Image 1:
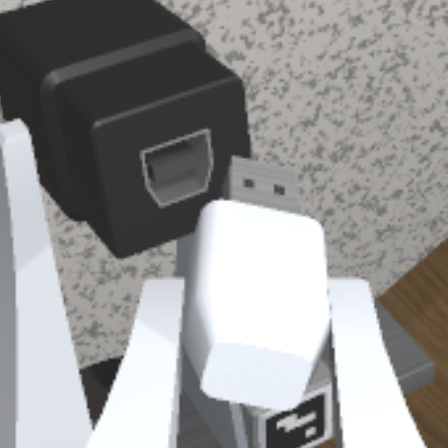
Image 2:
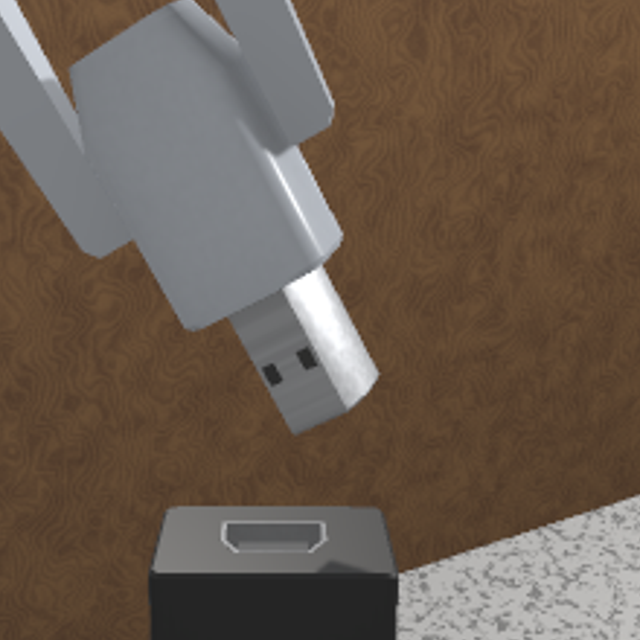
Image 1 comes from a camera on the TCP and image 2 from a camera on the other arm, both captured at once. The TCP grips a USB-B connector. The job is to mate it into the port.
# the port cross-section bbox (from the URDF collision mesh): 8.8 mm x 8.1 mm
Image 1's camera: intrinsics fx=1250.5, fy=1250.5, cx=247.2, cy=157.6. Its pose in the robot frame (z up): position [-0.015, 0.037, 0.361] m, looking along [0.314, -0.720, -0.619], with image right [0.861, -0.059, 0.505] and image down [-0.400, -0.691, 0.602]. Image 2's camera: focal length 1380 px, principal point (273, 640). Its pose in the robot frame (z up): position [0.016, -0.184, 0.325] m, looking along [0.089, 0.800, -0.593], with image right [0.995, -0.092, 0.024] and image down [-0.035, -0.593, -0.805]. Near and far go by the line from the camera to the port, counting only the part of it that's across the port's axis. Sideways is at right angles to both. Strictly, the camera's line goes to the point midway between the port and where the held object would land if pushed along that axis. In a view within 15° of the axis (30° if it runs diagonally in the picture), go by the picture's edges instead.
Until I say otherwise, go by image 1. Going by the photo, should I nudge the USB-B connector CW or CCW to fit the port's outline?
Nudge it 20° CCW.
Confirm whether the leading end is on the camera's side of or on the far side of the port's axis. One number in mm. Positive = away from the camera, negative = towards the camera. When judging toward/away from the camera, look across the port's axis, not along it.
1.7
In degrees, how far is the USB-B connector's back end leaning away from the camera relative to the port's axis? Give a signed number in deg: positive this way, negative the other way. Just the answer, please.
-16
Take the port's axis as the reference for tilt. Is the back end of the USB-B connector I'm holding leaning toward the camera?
Yes.
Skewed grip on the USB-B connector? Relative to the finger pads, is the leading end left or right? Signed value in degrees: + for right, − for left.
0
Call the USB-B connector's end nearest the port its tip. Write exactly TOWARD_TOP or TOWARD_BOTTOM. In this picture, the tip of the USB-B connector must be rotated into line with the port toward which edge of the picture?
TOWARD_BOTTOM
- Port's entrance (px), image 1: (179, 169)
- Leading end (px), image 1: (256, 186)
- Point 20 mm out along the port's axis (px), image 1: (253, 241)
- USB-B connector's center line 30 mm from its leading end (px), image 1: (256, 345)
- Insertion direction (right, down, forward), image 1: [-0.47, -0.41, 0.78]
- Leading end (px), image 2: (332, 408)
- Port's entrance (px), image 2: (273, 537)
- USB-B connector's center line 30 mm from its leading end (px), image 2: (158, 89)
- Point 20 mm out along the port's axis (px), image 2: (273, 313)
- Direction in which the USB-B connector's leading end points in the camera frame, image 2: [0.48, 0.81, 0.33]
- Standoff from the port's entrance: 11.5 mm
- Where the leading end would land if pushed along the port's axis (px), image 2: (330, 533)
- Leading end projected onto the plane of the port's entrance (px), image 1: (213, 148)
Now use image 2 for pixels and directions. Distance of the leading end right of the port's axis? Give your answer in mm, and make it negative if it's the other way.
5.1
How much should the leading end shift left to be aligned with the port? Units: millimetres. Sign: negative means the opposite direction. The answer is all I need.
5.1
